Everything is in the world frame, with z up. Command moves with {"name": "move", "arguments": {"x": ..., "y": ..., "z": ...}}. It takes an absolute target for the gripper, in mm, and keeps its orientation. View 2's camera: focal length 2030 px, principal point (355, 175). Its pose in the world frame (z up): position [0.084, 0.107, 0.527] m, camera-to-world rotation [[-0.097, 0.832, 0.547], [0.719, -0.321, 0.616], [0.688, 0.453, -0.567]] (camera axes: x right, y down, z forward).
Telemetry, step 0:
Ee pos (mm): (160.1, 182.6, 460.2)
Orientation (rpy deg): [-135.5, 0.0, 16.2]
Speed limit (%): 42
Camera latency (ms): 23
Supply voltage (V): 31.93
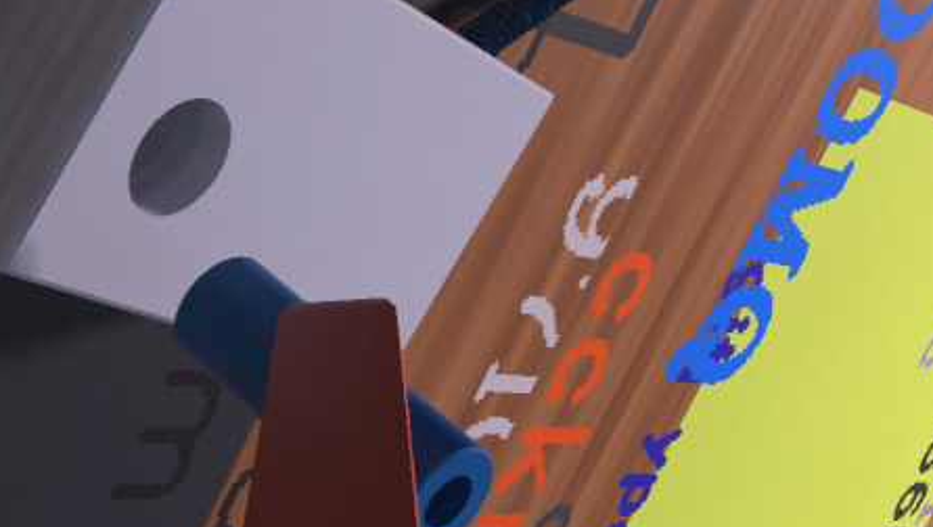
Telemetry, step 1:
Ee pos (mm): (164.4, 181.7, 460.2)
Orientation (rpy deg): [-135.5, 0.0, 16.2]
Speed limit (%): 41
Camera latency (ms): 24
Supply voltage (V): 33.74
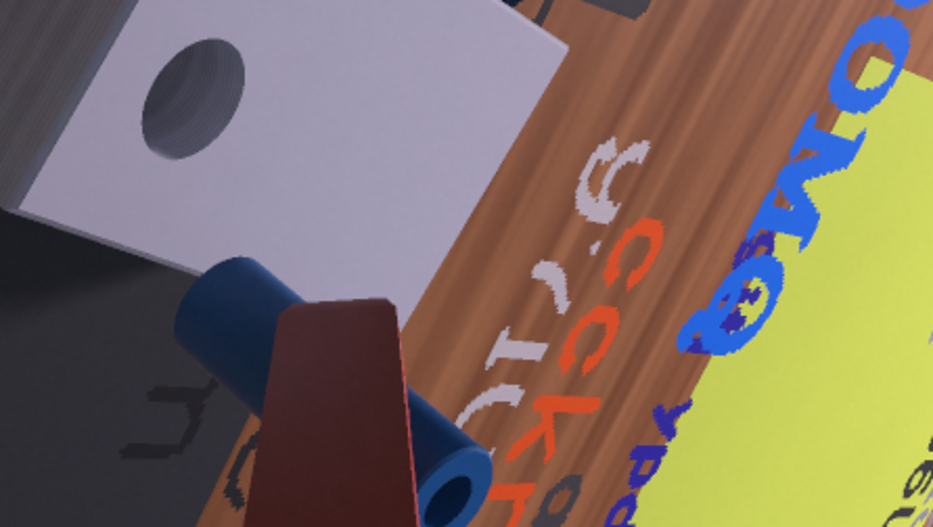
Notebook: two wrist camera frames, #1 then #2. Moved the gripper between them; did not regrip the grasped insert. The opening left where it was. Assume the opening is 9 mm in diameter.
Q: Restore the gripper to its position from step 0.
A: {"name": "move", "arguments": {"x": 160.1, "y": 182.6, "z": 460.2}}
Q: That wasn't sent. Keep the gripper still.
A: {"name": "move", "arguments": {"x": 164.4, "y": 181.7, "z": 460.2}}
